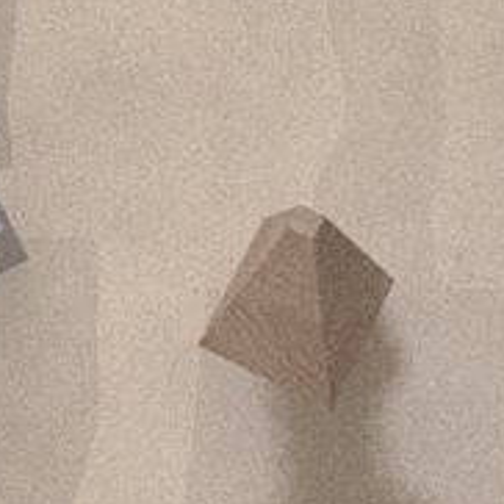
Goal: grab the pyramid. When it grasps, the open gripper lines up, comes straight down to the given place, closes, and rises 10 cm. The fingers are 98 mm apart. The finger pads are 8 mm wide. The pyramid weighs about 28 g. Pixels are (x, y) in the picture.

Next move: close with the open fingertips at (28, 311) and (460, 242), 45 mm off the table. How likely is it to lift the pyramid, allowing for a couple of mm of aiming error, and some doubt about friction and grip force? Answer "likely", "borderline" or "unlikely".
borderline
